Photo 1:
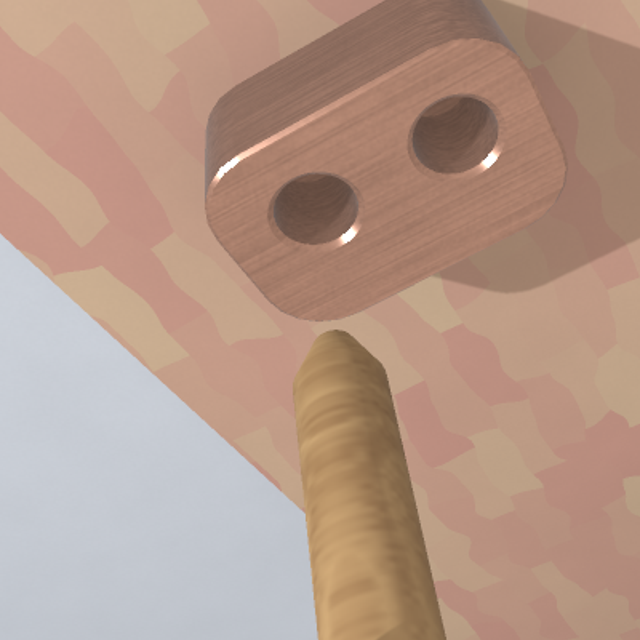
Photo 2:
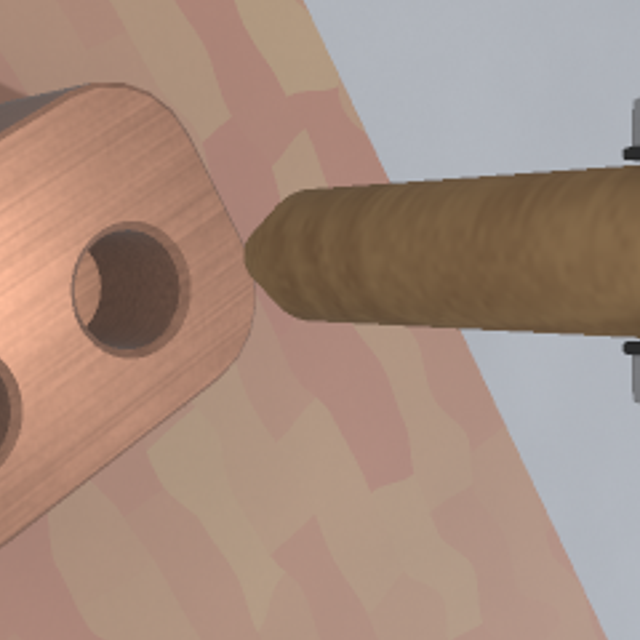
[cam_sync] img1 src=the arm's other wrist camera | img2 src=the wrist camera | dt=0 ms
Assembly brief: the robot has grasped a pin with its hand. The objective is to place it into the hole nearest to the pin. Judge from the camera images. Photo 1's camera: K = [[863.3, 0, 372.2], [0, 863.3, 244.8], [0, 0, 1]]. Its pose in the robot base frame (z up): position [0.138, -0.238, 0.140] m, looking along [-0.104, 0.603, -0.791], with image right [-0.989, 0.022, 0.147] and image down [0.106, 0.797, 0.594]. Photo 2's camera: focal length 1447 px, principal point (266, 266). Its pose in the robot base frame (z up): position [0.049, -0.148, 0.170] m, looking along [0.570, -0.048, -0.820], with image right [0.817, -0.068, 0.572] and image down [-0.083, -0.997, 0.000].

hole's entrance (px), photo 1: (316, 213)
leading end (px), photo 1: (333, 345)
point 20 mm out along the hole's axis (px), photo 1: (330, 292)
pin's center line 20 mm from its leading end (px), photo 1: (352, 458)
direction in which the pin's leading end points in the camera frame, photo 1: [-0.15, -0.59, 0.79]
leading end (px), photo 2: (268, 255)
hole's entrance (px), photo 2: (132, 289)
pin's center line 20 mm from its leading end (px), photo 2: (396, 254)
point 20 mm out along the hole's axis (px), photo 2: (227, 292)
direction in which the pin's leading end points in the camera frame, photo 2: [-0.57, 0.00, 0.82]
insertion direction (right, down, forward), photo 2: [-0.57, 0.00, 0.82]
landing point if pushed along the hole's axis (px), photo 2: (133, 257)
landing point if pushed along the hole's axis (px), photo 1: (315, 232)
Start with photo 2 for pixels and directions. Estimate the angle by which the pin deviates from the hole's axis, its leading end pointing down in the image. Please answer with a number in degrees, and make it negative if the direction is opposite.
0.0
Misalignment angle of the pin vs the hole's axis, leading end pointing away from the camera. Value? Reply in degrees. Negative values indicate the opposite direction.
0.0
